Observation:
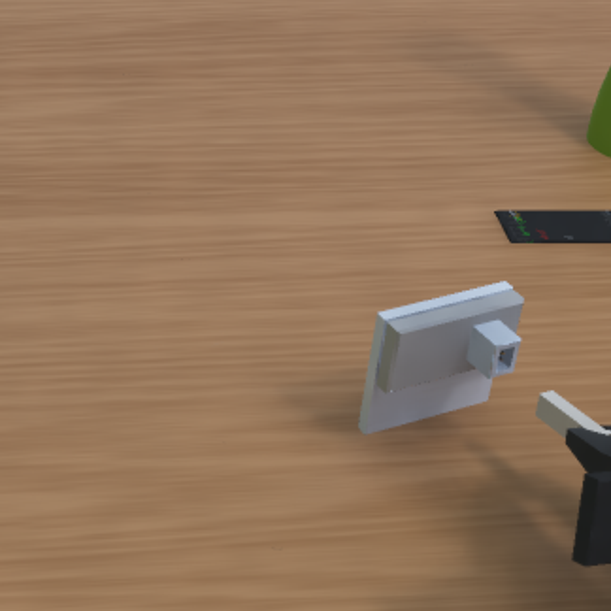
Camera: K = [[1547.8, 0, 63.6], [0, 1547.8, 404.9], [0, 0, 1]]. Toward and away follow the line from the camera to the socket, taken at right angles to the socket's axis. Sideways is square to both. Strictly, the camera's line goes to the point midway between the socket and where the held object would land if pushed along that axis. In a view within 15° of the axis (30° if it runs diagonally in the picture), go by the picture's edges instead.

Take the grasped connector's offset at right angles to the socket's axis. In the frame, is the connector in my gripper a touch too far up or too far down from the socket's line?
down
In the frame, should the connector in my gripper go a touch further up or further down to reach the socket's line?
up
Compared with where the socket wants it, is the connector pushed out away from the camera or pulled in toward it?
Pushed out
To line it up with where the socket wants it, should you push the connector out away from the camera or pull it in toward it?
Pull in
